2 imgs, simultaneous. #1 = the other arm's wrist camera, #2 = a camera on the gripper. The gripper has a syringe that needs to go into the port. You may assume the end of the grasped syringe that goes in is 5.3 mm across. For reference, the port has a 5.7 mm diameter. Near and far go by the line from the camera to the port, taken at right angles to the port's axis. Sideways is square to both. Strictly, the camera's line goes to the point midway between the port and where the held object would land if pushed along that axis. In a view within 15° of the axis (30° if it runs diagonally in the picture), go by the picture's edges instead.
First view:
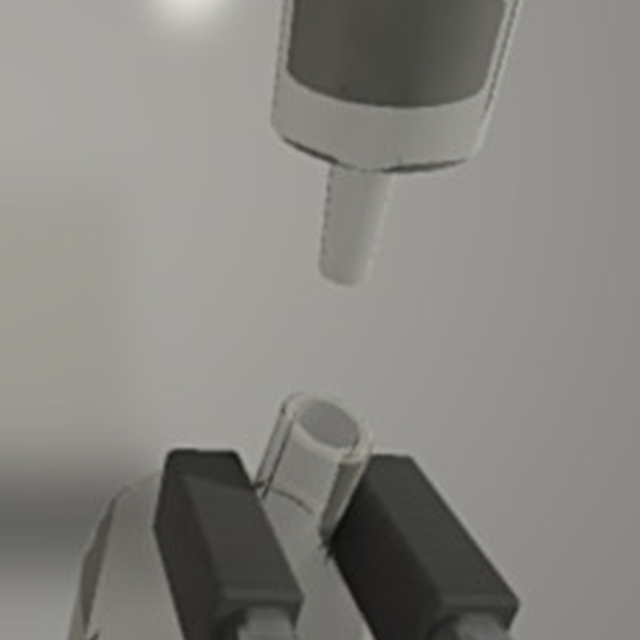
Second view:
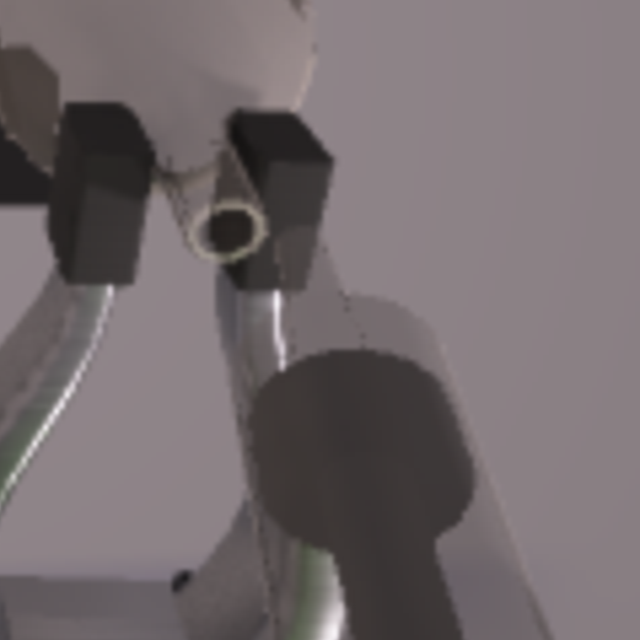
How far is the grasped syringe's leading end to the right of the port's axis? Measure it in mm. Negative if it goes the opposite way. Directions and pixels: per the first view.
-3.5
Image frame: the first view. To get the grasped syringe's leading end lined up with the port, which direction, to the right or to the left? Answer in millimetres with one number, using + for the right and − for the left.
3.5
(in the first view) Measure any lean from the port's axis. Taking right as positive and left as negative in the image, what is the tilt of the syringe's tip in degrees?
7°
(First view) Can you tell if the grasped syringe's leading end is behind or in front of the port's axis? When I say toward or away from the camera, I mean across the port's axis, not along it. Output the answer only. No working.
behind
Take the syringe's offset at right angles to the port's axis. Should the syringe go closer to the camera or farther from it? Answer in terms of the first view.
Closer
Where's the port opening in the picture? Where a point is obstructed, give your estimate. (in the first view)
(327, 422)
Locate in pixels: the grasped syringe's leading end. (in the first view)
(343, 271)
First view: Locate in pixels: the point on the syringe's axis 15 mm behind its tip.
(367, 137)
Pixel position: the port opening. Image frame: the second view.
(226, 232)
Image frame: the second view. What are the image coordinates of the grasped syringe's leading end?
(301, 245)
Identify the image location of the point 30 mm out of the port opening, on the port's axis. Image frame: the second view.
(329, 465)
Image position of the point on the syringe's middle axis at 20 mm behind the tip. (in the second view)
(345, 408)
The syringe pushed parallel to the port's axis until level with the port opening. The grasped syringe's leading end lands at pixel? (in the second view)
(260, 166)
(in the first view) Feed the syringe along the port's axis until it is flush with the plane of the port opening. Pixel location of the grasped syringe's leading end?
(309, 360)
